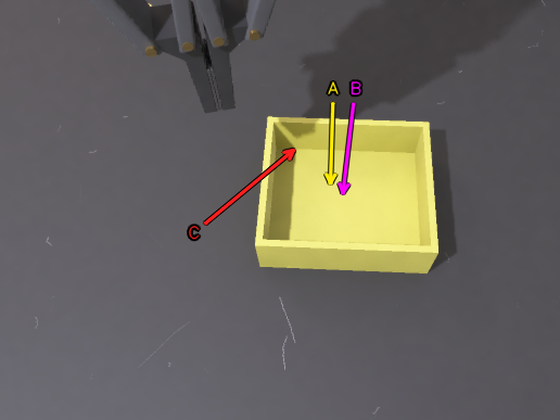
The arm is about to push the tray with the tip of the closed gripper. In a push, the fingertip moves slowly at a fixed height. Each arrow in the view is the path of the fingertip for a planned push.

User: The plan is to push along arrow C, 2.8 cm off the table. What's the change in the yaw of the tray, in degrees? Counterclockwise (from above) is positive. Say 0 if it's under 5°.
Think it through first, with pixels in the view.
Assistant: The push goes from (205, 223) to (293, 150).
In the view, it goes mostly right.
The center of mass is at (345, 197). Projected to the push's height, it's at (346, 184).
The push's line passes above the center of mass.
Pushing right, above the center of mass, turns it clockwise.
Answer: -20
